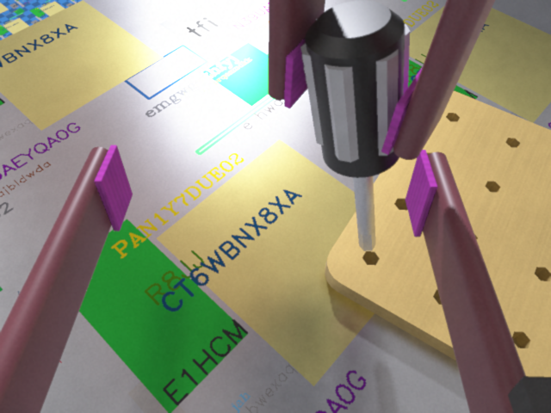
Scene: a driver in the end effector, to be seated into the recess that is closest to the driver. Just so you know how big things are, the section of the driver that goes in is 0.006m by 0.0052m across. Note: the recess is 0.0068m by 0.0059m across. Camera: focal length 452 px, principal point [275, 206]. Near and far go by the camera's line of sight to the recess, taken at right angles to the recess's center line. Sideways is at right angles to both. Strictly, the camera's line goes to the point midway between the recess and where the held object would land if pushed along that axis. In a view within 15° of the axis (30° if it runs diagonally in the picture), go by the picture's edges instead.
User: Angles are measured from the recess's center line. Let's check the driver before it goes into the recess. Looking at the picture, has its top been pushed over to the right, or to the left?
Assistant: Left
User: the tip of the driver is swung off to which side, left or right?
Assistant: right
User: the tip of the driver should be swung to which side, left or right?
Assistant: left
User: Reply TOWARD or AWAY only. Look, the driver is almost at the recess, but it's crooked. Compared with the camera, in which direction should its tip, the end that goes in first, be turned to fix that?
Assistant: AWAY
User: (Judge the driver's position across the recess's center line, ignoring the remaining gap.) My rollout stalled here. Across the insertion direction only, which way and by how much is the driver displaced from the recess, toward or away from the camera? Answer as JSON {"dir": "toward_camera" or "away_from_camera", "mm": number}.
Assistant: {"dir": "toward_camera", "mm": 3.6}
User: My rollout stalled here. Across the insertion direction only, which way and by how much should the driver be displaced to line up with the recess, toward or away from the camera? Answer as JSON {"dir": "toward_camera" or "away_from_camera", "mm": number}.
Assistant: {"dir": "away_from_camera", "mm": 3.6}
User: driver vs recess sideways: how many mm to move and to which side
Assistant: 2.9 mm, right
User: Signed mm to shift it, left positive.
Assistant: -2.9 mm
